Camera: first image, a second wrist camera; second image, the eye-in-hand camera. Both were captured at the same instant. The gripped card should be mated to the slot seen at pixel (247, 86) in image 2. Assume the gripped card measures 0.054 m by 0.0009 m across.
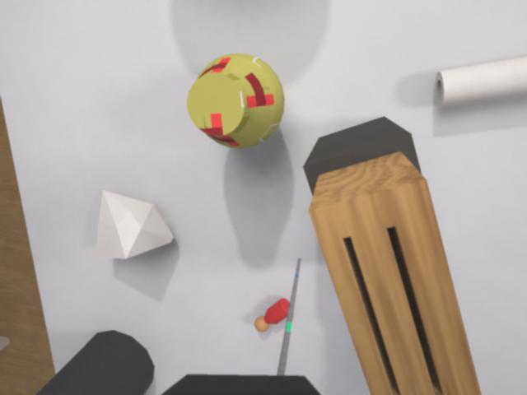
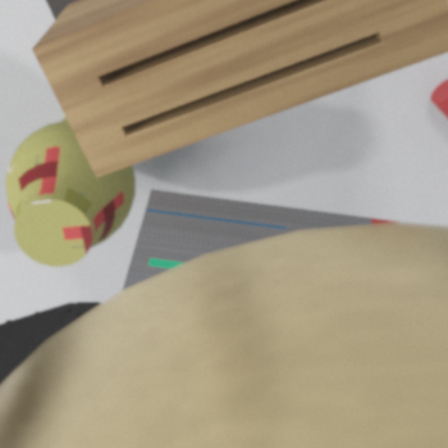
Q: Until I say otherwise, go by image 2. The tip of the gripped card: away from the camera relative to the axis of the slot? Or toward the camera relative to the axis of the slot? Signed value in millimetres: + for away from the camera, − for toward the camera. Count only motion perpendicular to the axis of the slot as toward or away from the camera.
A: 25.8

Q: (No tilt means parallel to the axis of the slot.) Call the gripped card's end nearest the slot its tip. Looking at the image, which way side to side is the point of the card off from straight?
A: Right

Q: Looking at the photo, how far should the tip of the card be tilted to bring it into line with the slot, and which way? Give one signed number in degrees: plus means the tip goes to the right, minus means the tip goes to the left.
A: -2°

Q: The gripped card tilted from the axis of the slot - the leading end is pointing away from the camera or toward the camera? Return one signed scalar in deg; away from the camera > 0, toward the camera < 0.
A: 4

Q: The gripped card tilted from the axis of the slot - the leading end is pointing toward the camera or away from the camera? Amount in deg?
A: away, 4°

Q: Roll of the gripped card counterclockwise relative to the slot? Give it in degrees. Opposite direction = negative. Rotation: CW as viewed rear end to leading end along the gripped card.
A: -28

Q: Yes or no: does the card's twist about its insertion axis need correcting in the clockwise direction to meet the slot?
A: No

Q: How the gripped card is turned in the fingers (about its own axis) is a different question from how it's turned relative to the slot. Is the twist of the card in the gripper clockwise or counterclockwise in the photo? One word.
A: clockwise

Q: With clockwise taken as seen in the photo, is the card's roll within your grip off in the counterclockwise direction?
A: No

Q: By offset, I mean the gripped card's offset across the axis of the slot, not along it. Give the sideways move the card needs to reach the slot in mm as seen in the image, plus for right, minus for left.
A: -0.8 mm

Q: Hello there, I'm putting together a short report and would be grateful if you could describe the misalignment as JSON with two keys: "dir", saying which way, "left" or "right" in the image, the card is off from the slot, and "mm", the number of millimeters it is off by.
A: {"dir": "right", "mm": 0.8}
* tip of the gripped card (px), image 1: (284, 340)
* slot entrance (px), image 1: (373, 323)
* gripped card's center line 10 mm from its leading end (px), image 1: (280, 365)
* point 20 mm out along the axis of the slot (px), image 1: (380, 379)
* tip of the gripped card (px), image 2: (275, 206)
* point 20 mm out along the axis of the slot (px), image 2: (254, 122)
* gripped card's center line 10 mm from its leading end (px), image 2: (277, 228)
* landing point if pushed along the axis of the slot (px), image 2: (272, 195)
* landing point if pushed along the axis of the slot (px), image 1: (287, 328)

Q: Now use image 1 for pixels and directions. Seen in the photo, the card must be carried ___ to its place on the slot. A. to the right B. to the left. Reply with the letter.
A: A
